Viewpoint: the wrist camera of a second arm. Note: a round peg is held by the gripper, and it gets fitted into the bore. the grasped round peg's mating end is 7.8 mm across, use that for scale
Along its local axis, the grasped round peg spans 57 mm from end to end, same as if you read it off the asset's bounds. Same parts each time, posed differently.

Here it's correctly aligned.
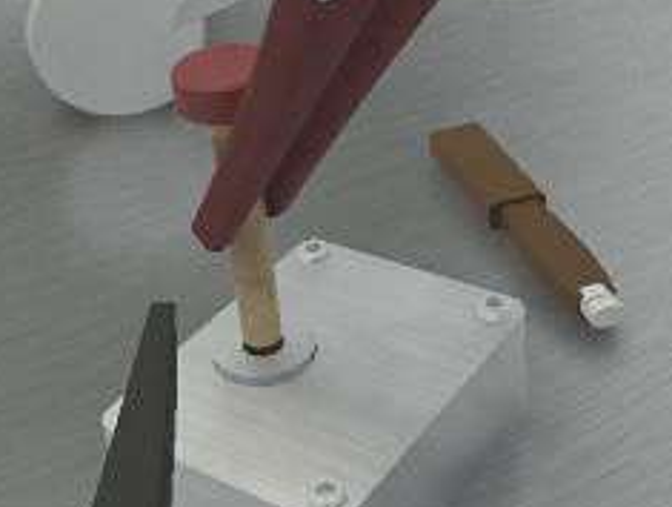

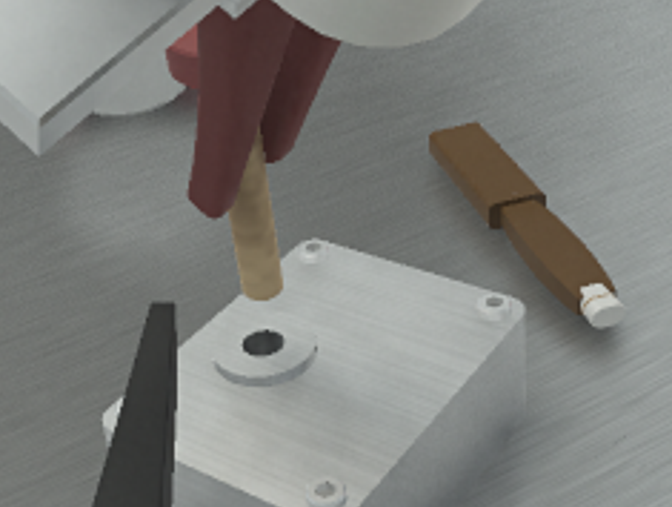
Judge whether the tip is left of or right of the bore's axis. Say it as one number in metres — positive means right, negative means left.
0.0014

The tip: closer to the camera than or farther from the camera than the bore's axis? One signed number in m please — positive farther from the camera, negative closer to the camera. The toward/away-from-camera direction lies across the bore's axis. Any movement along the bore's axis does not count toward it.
-0.0018

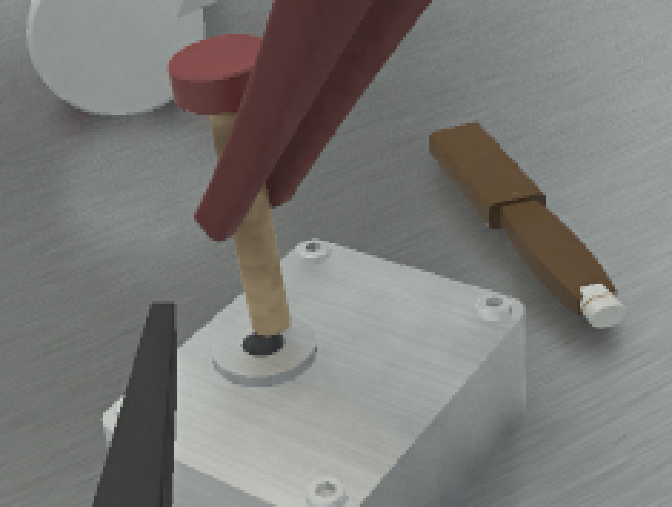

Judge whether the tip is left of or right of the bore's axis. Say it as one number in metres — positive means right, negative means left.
0.0020

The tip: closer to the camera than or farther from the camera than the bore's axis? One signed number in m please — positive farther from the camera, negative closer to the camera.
0.0032

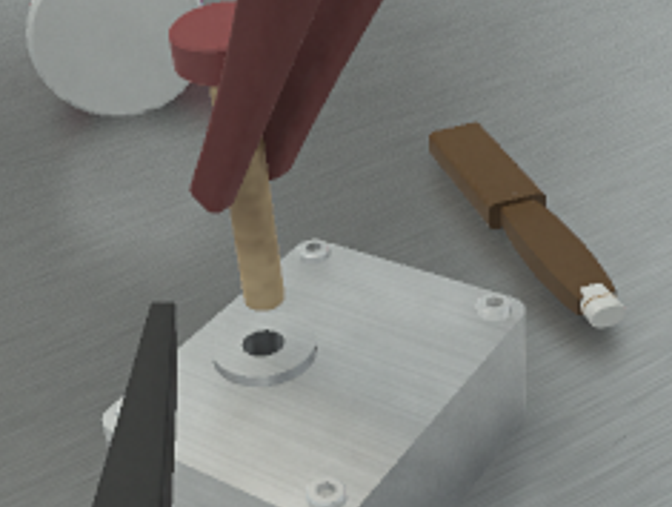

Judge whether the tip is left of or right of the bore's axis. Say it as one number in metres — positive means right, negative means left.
0.0015

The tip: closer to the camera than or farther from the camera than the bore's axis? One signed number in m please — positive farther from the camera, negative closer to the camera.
0.0002

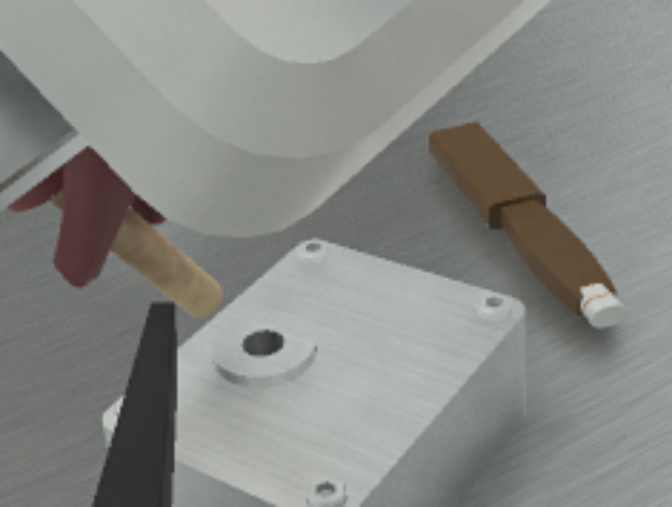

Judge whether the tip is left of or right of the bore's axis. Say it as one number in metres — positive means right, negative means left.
-0.0098

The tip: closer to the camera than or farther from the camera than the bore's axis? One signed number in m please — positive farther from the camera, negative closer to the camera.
-0.0014

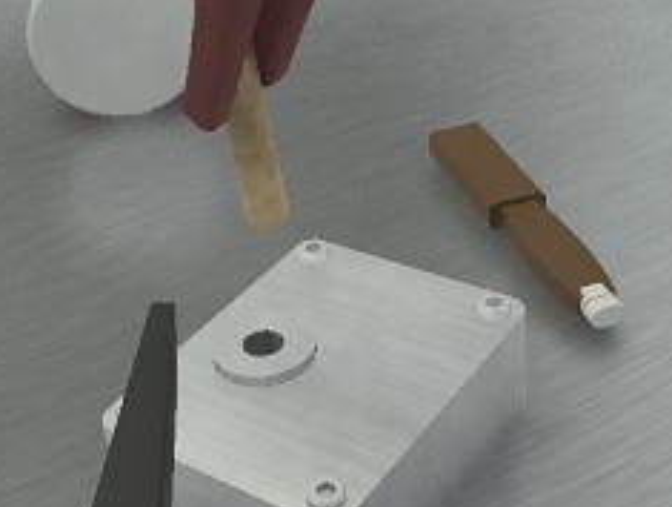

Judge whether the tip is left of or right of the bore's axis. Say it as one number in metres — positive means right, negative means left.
0.0041

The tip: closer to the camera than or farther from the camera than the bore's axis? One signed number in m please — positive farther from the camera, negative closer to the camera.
0.0009
